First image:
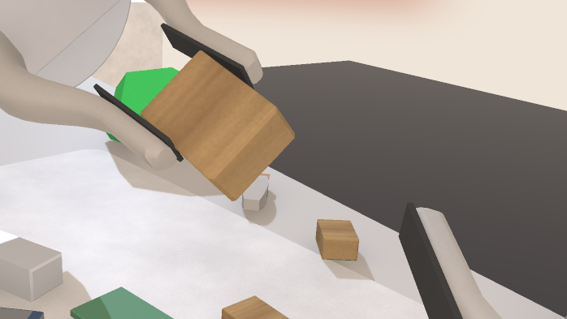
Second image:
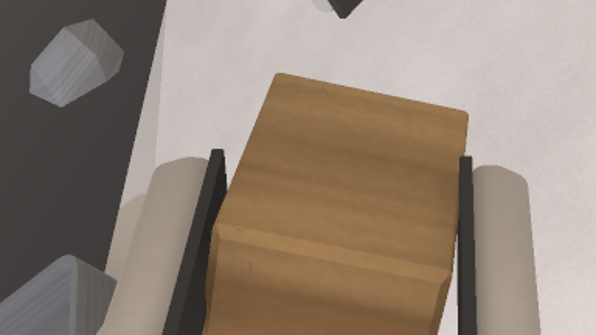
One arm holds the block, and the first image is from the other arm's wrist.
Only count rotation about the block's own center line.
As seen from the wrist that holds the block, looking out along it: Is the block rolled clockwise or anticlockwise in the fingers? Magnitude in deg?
9 degrees clockwise

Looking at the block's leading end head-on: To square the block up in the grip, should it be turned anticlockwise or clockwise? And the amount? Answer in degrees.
9 degrees clockwise
